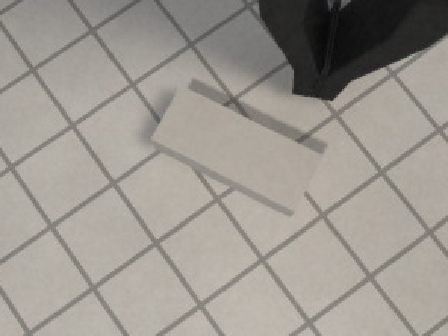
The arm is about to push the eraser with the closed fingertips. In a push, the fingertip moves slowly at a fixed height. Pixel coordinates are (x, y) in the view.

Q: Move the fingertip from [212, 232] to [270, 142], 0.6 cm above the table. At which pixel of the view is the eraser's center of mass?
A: [236, 152]

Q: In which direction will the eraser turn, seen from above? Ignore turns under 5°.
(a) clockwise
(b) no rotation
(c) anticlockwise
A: c
